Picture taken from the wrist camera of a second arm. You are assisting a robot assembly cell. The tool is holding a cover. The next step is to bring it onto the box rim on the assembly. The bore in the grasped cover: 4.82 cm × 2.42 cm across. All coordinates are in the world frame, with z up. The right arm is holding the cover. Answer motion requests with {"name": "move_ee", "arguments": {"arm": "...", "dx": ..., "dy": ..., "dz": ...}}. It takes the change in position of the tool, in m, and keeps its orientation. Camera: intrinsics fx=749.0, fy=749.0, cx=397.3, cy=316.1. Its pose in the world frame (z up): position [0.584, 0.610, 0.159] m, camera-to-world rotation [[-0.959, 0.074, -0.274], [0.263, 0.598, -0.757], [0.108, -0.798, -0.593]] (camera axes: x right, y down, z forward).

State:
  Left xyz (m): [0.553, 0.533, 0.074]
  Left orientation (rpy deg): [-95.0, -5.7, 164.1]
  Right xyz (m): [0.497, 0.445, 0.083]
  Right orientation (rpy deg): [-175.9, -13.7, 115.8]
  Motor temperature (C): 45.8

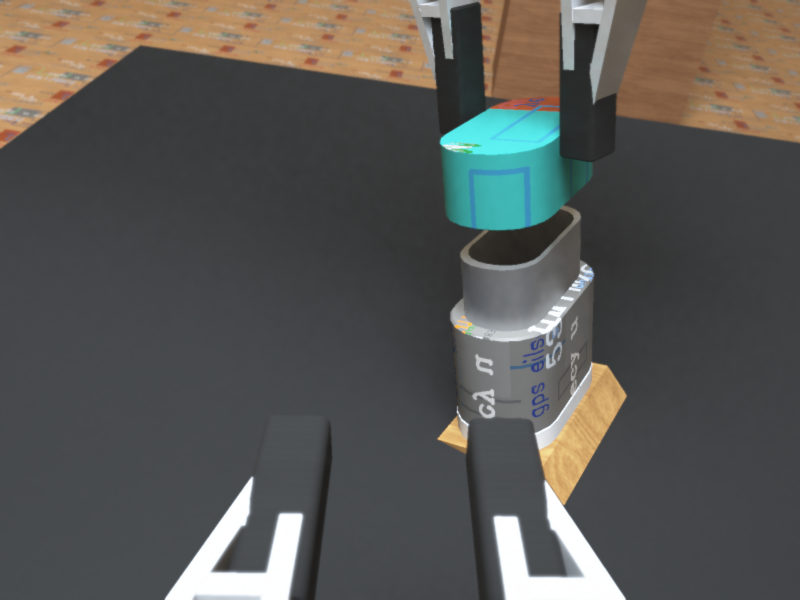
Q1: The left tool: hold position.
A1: {"name": "move_ee", "arguments": {"arm": "left", "dx": 0.000, "dy": 0.000, "dz": 0.000}}
